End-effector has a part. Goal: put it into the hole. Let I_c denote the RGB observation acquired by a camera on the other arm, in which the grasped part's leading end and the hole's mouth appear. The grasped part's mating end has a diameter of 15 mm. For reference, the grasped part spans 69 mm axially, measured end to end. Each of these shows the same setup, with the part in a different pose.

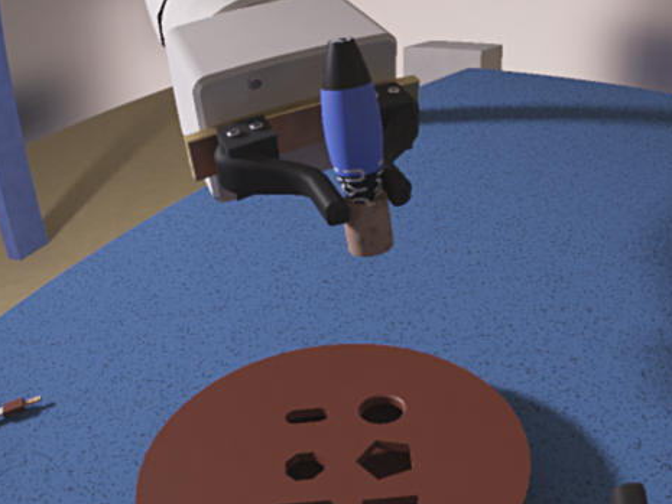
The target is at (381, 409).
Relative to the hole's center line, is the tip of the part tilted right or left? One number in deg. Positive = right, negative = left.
5

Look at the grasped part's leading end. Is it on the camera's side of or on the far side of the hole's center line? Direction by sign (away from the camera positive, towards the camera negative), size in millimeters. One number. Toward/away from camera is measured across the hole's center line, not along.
-0.1

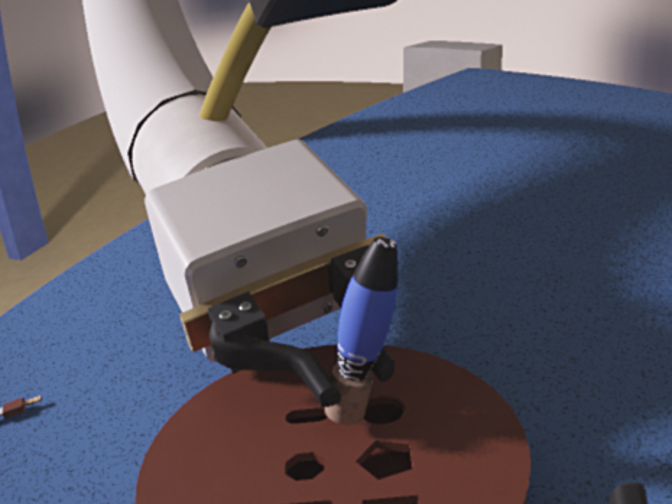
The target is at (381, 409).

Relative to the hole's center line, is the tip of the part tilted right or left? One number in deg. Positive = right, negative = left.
-16

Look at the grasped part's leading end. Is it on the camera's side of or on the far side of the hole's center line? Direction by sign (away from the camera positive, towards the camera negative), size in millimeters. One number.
-7.1

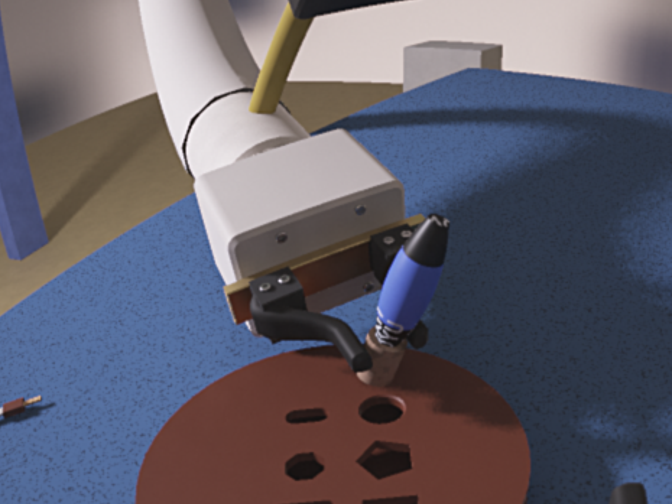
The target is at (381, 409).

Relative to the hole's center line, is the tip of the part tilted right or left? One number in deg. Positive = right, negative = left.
-20

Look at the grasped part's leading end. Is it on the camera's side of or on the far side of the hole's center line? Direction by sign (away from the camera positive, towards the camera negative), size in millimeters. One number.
6.6
